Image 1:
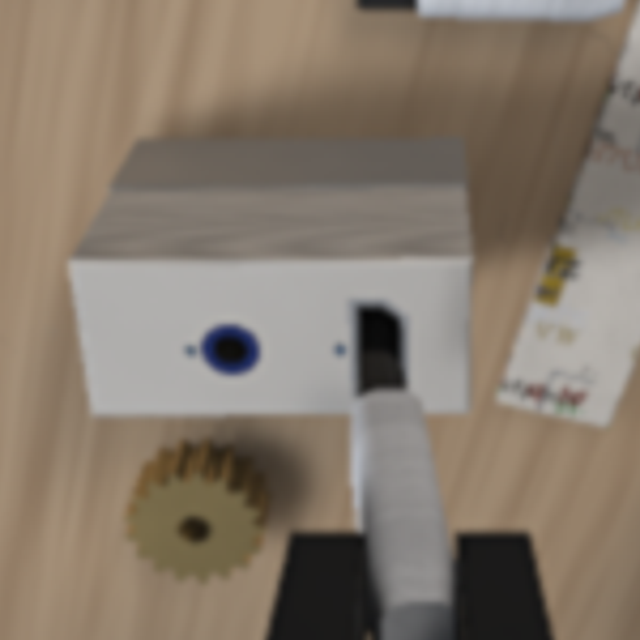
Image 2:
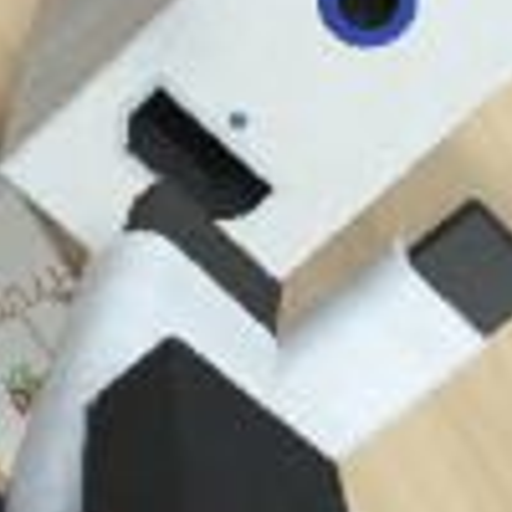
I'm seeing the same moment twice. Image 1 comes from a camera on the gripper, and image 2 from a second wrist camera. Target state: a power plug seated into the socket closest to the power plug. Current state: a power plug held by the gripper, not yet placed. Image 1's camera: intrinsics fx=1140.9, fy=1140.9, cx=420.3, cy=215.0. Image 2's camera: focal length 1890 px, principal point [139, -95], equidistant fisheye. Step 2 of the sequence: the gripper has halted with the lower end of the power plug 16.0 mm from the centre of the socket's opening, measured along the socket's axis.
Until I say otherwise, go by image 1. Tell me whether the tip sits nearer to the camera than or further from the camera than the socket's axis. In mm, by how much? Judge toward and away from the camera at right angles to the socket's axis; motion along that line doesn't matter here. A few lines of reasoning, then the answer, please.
Image 1: tip at [379, 394], socket at [379, 348]
Image 2: tip at [198, 249], socket at [192, 162]
Let g be the gap along the axis, d the offset away from image 1's camera, and s the offset to the right in image 1
s ≈ 0.4 mm
In image 1 it looks 6.9 mm out along the axis: 0.53 g + 0.85 d = 6.9
In image 2 it looks 8.3 mm out along the axis: 0.43 g - 0.64 d + 0.64 s = 8.3
Solving: g = 16.0 mm, d = -1.8 mm
So: Nearer, 1.8 mm
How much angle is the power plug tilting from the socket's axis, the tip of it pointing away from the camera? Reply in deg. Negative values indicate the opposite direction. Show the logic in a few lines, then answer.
If it were straight, the power plug would be seen about 34° from end-on
It's seen about 37° from end-on
Its back end leans 37 - 34 = 3° further from the camera, so its tip points nearer to the camera
So: -3
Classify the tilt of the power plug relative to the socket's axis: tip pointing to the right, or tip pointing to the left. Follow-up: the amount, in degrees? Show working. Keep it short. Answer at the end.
Tip at [379, 394]
30 mm back along its center line: [400, 531]
If it were straight, that would be at [373, 525]
The difference has a component of 26.7 px to the right
At about 7.67 px/mm, that's 26.7 / 7.67 = 3.5 mm
Its back end leans asin(3.5 / 30) = 7° that way, so its tip points to the left
So: Left, 7°
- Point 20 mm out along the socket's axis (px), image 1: [376, 419]
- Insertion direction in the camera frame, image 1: [-0.01, -0.43, 0.90]
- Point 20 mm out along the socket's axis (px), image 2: [187, 254]
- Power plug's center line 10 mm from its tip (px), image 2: [183, 306]
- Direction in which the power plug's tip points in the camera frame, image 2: [0.16, -0.35, 0.92]
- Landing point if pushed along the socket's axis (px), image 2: [201, 176]
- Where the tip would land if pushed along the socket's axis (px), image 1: [382, 339]
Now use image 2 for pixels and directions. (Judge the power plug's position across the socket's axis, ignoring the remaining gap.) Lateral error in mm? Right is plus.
1.0 mm
